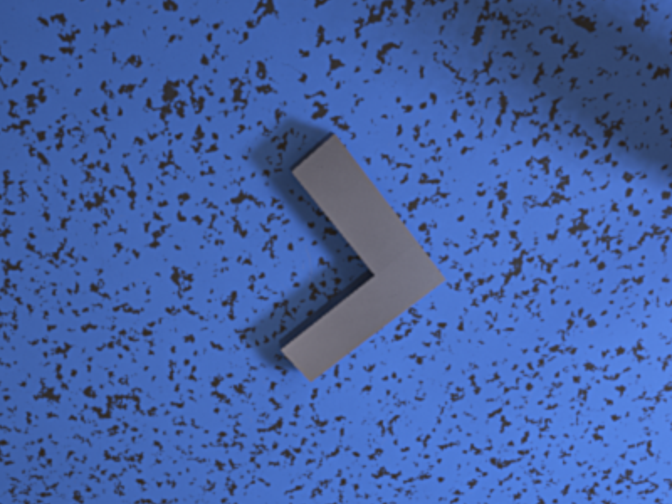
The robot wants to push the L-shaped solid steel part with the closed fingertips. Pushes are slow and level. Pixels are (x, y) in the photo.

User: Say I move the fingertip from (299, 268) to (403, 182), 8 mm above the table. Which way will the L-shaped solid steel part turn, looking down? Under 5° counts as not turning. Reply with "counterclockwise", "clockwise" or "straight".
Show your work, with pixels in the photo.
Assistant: In the photo, it goes mostly right.
The center of mass is at (356, 266).
The push's line passes above the center of mass.
Pushing right, above the center of mass, turns it clockwise.
Answer: clockwise
